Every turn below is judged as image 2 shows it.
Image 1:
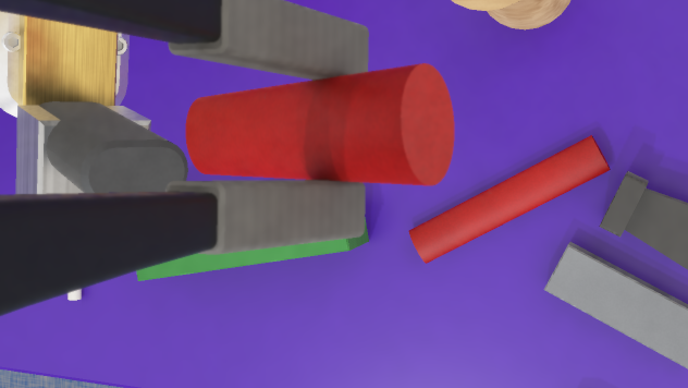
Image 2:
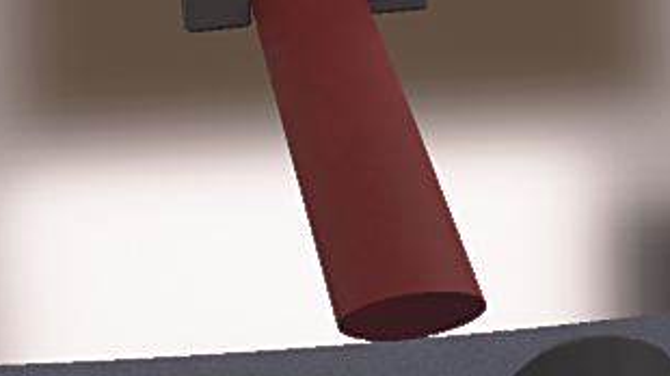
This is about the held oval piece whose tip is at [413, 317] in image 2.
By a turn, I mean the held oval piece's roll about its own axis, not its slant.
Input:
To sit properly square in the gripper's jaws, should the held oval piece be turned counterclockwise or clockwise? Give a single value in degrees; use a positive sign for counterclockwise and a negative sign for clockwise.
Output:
6
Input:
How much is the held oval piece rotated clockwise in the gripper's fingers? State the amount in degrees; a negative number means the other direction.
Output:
6
